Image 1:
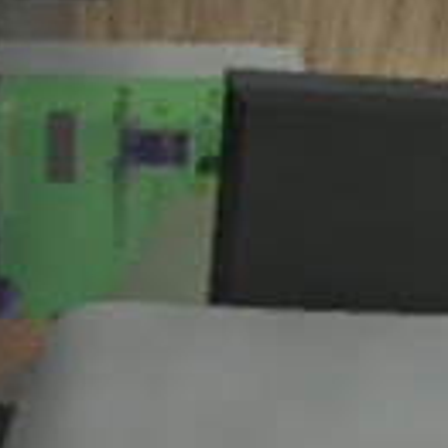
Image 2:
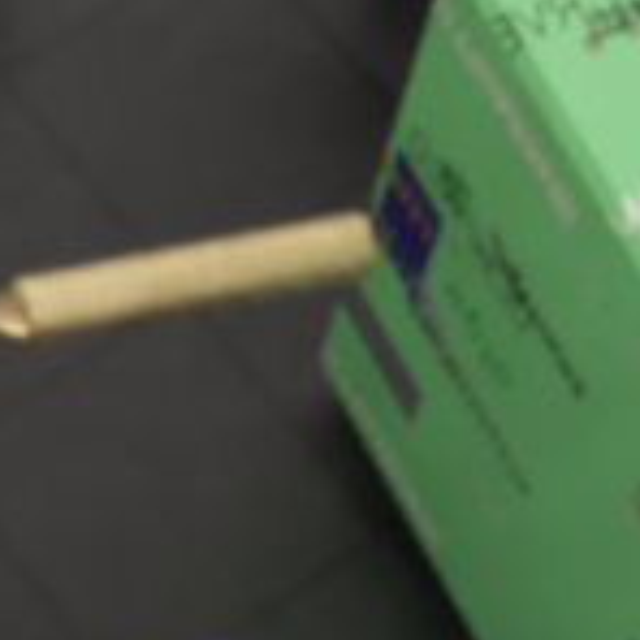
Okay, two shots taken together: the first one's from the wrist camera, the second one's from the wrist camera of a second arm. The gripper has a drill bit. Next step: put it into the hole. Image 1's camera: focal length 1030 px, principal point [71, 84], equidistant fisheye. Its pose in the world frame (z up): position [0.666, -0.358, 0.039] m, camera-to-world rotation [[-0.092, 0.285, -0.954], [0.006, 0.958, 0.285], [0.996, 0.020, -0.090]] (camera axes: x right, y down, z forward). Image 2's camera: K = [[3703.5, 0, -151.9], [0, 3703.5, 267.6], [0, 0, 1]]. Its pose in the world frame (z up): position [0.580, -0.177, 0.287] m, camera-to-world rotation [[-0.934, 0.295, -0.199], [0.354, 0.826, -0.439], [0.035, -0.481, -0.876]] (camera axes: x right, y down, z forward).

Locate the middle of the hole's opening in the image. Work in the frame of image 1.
[209, 167]
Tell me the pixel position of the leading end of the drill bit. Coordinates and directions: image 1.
[204, 186]
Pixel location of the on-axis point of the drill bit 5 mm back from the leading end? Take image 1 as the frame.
[205, 194]
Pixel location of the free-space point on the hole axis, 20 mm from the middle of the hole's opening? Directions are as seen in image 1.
[212, 214]
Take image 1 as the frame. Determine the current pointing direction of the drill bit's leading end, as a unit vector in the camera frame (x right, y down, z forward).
[0.09, -0.16, 0.98]
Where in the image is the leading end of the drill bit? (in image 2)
[369, 243]
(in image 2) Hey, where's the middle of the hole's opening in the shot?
[455, 194]
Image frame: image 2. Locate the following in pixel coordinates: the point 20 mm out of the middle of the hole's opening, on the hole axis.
[216, 286]
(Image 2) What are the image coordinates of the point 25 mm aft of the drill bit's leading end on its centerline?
[45, 306]
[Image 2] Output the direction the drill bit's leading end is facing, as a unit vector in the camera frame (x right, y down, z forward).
[0.97, -0.19, 0.14]
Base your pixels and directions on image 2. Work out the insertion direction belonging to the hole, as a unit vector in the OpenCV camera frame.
[0.91, -0.34, 0.22]
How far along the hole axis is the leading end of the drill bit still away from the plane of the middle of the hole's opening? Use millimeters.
7.4 mm
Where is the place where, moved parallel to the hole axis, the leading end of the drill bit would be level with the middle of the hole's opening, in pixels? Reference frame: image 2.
[456, 209]
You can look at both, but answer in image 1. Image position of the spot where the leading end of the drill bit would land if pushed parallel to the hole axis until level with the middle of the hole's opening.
[203, 170]
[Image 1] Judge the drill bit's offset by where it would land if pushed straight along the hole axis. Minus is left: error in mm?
-1.2 mm
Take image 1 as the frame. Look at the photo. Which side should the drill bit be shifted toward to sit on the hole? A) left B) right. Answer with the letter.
B
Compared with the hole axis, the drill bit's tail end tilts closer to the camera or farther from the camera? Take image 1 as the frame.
closer
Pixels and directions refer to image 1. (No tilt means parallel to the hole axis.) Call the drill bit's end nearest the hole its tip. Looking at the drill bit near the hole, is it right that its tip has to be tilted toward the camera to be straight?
Yes
